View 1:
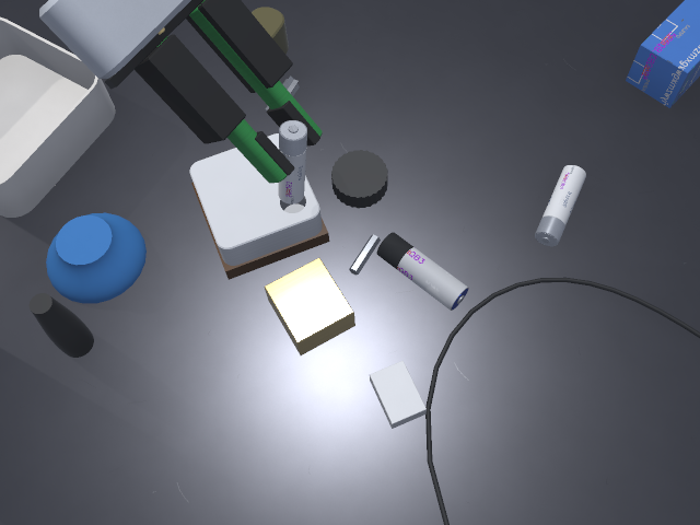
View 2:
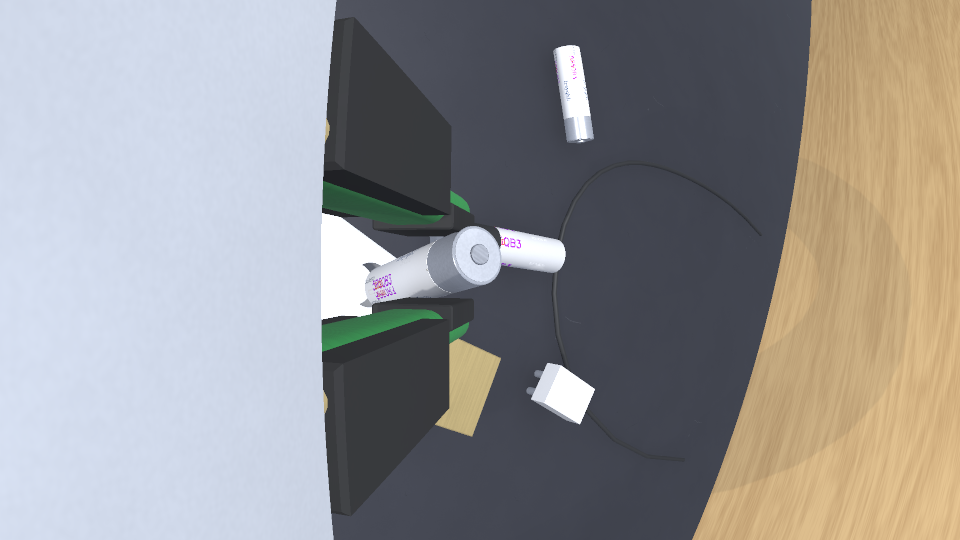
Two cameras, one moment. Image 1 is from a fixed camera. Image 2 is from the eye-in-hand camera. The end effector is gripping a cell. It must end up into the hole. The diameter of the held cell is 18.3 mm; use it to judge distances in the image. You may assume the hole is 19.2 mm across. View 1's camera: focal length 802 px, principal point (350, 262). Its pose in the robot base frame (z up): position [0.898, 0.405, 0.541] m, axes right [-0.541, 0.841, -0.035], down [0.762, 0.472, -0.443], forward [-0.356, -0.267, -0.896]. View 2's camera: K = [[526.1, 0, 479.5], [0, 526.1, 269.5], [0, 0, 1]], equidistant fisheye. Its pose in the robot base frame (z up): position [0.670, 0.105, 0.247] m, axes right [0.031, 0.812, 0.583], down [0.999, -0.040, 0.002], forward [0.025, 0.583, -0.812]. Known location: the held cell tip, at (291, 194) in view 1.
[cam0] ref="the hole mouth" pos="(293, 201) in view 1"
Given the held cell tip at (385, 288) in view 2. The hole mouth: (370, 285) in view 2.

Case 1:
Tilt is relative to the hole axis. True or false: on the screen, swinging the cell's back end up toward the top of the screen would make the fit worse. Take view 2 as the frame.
True
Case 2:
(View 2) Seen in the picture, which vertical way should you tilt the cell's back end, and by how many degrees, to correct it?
Down, 11°
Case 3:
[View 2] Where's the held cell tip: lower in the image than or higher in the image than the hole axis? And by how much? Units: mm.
Lower, 1 mm
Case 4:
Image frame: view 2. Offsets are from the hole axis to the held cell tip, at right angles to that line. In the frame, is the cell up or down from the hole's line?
It's down from the line in the frame.
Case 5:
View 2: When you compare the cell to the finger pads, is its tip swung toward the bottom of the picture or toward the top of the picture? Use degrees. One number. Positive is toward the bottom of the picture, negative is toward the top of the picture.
+11
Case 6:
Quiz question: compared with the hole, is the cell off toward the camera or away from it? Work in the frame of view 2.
Away from it
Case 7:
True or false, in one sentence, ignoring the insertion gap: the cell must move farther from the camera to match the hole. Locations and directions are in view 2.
False, it must not move farther from the camera.
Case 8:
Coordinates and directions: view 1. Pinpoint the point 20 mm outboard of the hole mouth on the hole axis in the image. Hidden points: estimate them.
(290, 187)
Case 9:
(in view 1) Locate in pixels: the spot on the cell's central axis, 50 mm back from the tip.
(292, 145)
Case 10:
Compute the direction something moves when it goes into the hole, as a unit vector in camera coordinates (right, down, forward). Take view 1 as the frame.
[0.04, 0.44, 0.90]
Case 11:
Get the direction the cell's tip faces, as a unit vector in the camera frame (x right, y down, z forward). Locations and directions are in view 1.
[-0.08, 0.57, 0.82]
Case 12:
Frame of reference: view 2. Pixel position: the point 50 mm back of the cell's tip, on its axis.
(451, 264)
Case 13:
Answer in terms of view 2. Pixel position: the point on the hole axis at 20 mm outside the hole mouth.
(391, 286)
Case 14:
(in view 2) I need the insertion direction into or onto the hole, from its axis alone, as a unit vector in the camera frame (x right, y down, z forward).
[-0.58, 0.00, 0.81]
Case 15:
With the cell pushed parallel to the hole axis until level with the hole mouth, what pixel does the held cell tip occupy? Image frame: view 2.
(372, 287)
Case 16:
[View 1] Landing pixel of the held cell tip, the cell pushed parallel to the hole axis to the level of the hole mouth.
(293, 203)
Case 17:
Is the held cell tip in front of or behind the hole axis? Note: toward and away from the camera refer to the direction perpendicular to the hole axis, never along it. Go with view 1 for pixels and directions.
In front
